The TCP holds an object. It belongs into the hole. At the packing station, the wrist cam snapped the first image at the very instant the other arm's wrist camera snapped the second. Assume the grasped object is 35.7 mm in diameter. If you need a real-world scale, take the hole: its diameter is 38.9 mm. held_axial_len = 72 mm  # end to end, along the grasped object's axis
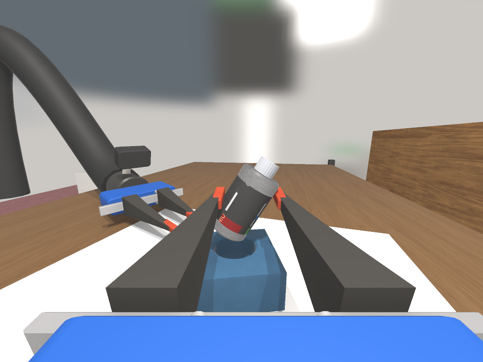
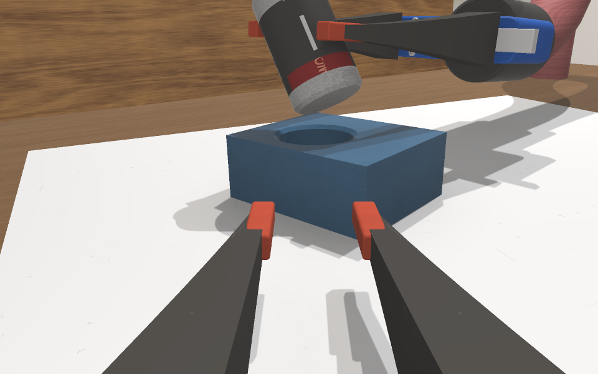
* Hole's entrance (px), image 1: [235, 244]
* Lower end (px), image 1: [226, 229]
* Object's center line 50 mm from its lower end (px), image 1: [256, 183]
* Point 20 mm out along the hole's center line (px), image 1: [234, 225]
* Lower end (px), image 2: [329, 100]
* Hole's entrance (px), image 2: [315, 134]
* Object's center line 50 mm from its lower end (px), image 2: [291, 8]
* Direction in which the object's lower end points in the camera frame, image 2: [0.38, 0.92, -0.07]
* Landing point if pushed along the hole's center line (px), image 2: [329, 135]
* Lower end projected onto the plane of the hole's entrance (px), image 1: [227, 246]

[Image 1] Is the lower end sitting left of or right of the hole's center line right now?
Left

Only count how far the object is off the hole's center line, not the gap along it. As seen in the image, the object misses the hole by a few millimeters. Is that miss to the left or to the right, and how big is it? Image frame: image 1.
To the left, 7.6 mm

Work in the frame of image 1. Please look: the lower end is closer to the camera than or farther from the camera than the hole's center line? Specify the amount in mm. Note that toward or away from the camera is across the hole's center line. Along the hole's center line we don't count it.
Closer, 2.1 mm

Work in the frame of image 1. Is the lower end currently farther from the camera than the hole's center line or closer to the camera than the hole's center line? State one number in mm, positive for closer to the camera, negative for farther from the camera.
2.1

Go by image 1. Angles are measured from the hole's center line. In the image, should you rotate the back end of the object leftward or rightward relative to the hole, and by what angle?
Leftward, 32°

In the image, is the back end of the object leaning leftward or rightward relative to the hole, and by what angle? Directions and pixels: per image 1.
Rightward, 32°
